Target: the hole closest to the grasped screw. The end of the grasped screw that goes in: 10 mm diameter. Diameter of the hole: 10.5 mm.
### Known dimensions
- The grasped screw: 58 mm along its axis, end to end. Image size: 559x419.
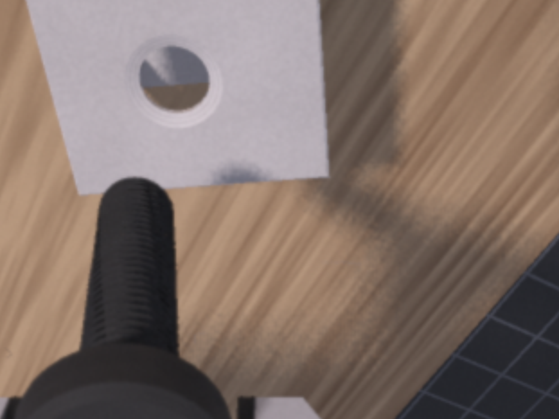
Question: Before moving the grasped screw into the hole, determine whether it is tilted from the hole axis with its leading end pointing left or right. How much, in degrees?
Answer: Left, 3 deg

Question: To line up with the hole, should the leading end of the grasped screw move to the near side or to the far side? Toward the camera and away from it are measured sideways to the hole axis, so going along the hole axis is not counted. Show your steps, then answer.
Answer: Leading end at (136, 211), hole at (174, 83)
Gap along the axis ≈ 28.6 mm
Pushed straight in, it lands at (156, 103)
Its miss has a component of 23.7 px to the far side
Scale that way ≈ 6.25 px/mm
Offset = 23.7 / 6.25 = 3.8 mm
Answer: Near side

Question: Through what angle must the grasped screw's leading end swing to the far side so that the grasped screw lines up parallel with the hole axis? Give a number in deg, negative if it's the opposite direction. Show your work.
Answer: Leading end at (136, 211)
30 mm back along its center line: (131, 322)
If it were straight, that would be at (108, 367)
The difference has a component of 44.0 px to the near side
At about 6.98 px/mm, that's 44.0 / 6.98 = 6.3 mm
Its back end leans asin(6.3 / 30) = 12° that way, so its leading end points to the far side
Answer: -12

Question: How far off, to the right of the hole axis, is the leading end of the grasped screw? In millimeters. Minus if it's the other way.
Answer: -2.0
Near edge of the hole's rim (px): (180, 49)
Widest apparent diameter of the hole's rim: 72 px
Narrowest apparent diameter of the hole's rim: 65 px
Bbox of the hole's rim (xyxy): [138, 48, 209, 116]
